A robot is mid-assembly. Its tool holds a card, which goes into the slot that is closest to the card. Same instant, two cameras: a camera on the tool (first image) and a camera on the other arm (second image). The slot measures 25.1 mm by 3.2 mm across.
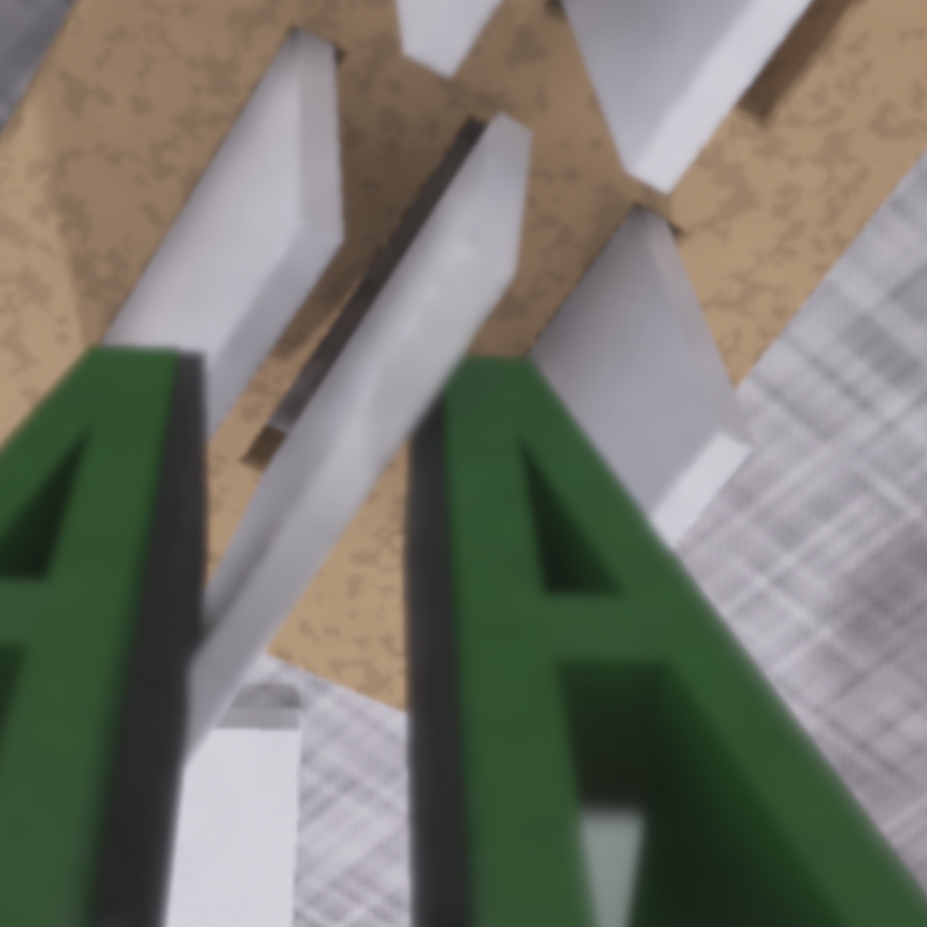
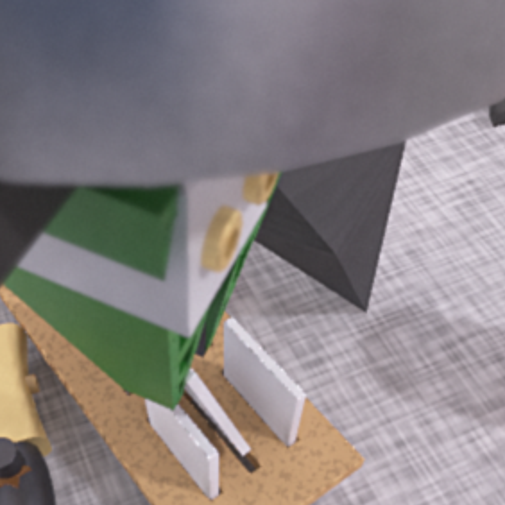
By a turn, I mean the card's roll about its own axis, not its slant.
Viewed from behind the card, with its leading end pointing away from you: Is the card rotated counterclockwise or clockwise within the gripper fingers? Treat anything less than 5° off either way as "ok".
clockwise
